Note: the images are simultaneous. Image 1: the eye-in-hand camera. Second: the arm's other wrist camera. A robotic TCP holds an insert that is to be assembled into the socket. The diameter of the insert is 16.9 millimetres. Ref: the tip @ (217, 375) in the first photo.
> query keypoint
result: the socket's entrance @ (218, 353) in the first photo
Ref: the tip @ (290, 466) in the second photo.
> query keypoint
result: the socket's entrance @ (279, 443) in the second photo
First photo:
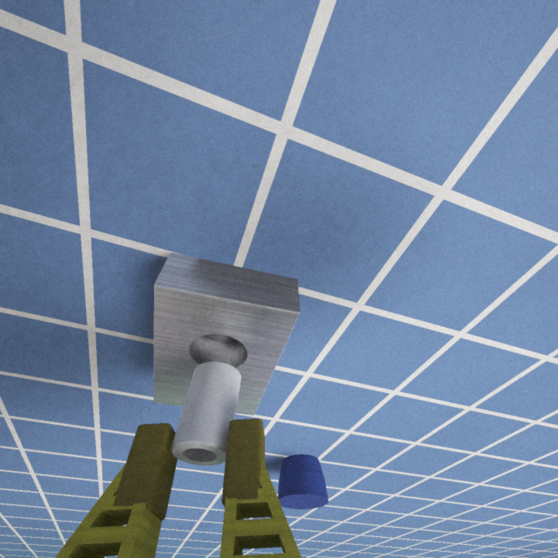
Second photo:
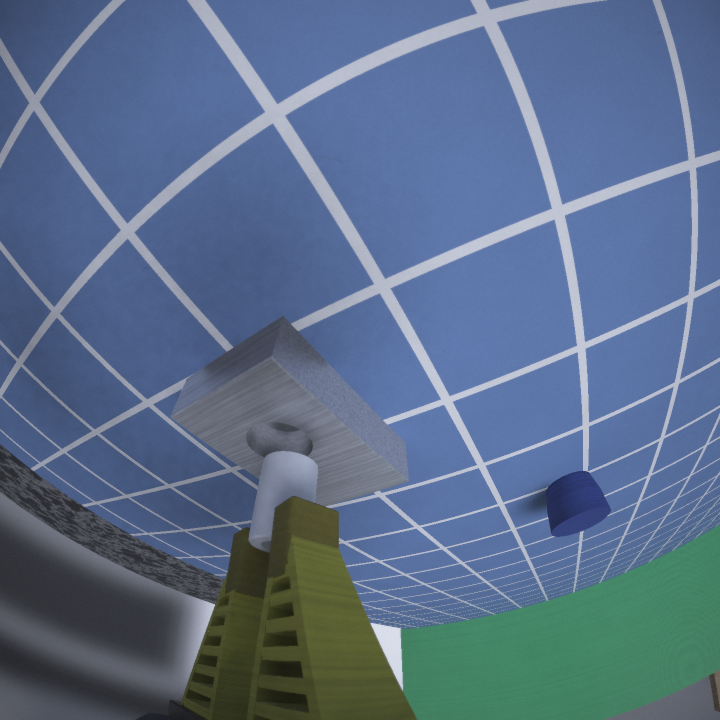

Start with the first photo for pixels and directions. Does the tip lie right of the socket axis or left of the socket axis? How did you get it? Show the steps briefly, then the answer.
Tip at (217, 375), socket at (218, 353)
Gap along the axis ≈ 5.9 mm
Pushed straight in, it lands at (220, 361)
Its miss has a component of 3.2 px right
Scale that way ≈ 2.74 px/mm
Offset = 3.2 / 2.74 = 1.2 mm
Answer: Right
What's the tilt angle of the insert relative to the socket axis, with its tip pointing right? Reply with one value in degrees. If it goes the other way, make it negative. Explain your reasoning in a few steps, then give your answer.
Tip at (217, 375)
20 mm back along its center line: (204, 433)
If it were straight, that would be at (207, 433)
The difference has a component of 2.3 px left
At about 3.31 px/mm, that's 2.3 / 3.31 = 0.7 mm
Its rear end leans asin(0.7 / 20) = 2° that way, so its tip points right
Answer: +2
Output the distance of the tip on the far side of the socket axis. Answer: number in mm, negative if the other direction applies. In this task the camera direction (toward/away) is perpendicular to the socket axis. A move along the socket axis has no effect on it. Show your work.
The first photo: tip at (217, 375), socket at (218, 353)
The second photo: tip at (290, 466), socket at (279, 443)
Let g be the gap along the axis, d the offset away from the first photo's camera, and s the offset to the right in the first photo
s ≈ 1.2 mm
In the first photo it looks 7.8 mm out along the axis: 0.81 g + 0.59 d = 7.8
In the second photo it looks 4.7 mm across the axis (right is positive): 0.77 d + 0.64 s = 4.7
Solving: g = 5.9 mm, d = 5.1 mm
Answer: +5.1
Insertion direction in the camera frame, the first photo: [0.00, -0.63, 0.77]
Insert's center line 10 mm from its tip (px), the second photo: (286, 495)
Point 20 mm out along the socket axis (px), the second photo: (269, 501)
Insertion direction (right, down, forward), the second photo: [-0.01, -0.65, 0.76]
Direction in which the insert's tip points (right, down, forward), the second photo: [0.02, -0.67, 0.74]
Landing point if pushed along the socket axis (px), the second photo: (292, 450)
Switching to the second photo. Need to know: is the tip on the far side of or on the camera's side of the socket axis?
Far side
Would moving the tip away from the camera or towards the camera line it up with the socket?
Towards
